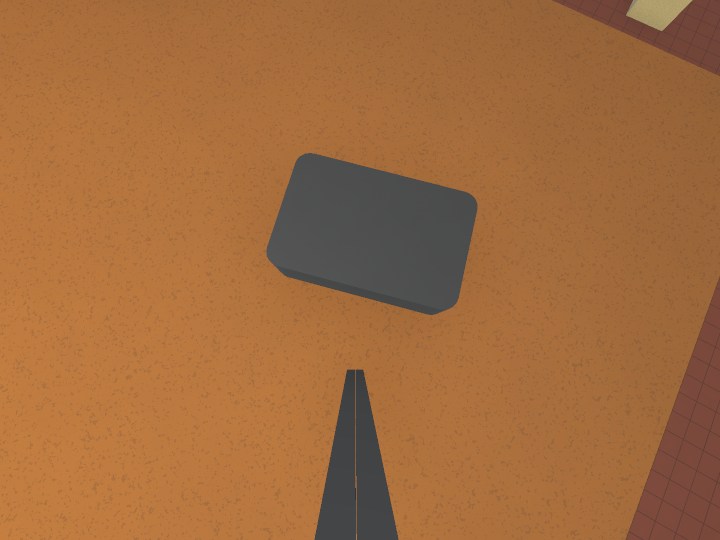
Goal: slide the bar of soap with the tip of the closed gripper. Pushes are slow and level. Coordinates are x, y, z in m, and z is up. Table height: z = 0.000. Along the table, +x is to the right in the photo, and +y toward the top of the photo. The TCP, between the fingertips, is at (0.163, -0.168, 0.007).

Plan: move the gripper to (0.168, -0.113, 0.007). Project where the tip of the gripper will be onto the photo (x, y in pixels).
(368, 254)

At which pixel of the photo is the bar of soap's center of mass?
(372, 236)

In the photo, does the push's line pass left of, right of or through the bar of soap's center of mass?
Through it

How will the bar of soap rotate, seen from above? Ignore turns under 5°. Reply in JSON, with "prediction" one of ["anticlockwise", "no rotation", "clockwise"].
{"prediction": "no rotation"}
